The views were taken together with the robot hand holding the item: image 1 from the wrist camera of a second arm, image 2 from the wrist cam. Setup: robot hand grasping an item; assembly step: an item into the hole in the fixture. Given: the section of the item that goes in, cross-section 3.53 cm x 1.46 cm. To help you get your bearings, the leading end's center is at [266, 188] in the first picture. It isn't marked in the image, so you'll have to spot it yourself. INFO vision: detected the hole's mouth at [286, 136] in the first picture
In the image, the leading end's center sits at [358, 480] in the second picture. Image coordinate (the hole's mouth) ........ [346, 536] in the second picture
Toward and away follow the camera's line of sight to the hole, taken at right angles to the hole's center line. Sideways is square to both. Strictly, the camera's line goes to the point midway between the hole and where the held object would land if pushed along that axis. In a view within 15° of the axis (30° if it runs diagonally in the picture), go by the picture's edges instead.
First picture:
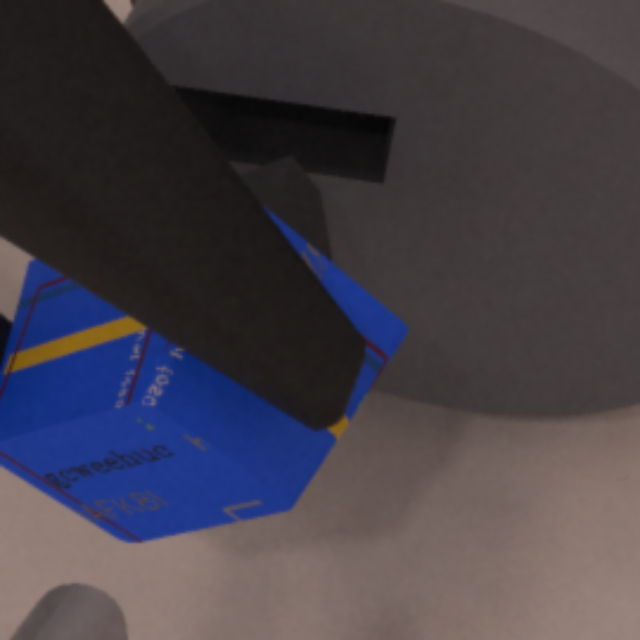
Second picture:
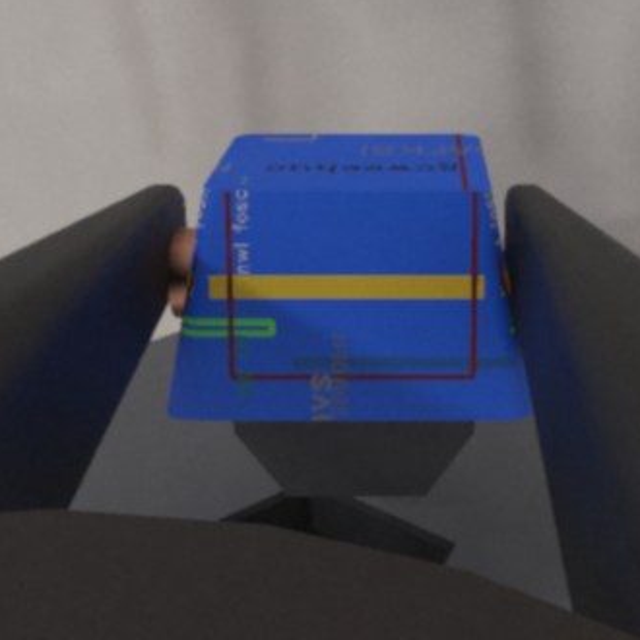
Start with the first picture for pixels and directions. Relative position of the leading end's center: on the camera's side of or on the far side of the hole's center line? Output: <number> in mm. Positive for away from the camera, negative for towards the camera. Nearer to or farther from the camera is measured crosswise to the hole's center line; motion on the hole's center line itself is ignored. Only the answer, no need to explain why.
2.5
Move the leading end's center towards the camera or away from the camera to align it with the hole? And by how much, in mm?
Towards, 2.5 mm
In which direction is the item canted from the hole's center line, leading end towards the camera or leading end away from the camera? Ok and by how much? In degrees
0°
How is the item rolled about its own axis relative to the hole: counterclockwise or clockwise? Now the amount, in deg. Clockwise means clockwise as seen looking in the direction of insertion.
Counterclockwise, 36°
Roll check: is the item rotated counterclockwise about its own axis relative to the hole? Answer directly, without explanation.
Yes
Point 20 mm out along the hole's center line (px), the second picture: [343, 424]
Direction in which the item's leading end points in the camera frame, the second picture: [0.00, 0.96, 0.29]
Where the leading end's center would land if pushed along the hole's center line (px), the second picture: [358, 530]
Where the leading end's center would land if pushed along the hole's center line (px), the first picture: [285, 145]
